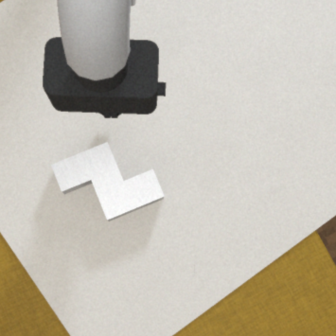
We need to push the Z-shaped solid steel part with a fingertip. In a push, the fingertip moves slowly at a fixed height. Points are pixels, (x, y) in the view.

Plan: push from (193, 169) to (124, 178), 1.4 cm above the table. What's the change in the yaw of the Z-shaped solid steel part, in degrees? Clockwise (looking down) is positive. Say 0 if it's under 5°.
0
